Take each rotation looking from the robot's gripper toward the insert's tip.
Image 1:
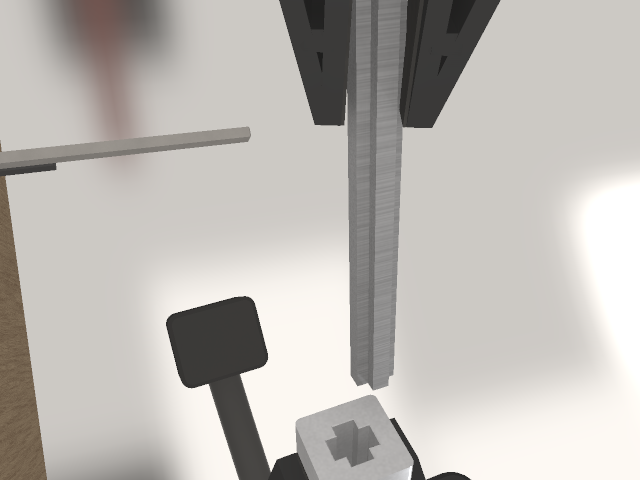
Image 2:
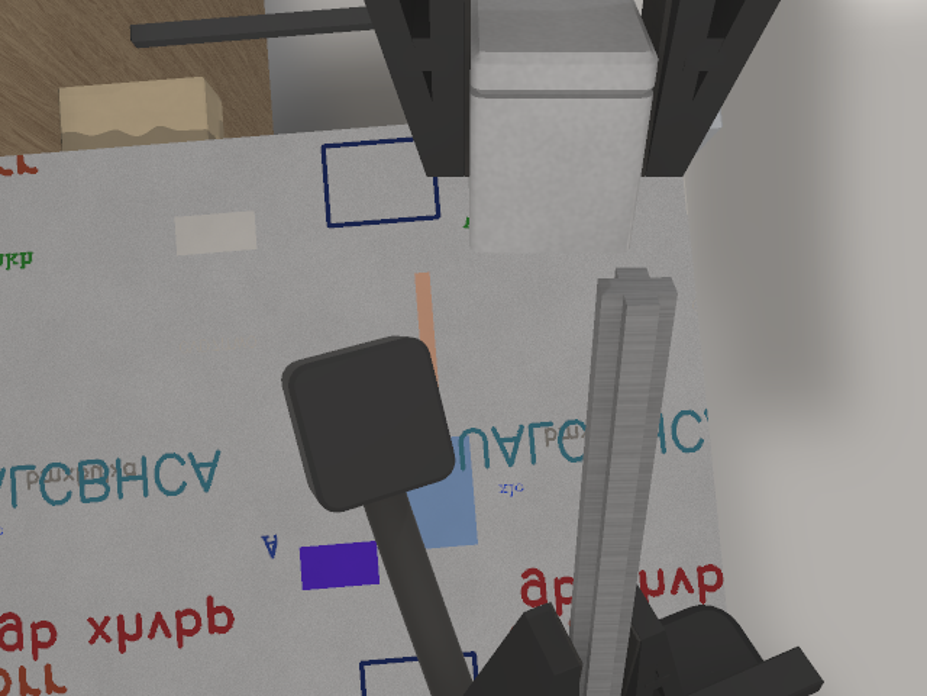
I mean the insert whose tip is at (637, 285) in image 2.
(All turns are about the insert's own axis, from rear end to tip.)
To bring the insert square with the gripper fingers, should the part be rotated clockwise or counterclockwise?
Clockwise
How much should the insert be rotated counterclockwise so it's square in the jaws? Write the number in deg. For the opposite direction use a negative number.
-21
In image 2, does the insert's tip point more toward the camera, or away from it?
Toward
